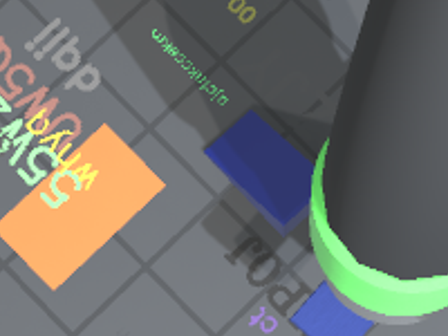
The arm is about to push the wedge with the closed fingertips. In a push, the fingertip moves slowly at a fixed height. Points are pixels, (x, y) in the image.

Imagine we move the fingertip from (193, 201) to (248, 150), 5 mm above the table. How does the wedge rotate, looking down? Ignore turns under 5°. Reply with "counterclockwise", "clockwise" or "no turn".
clockwise
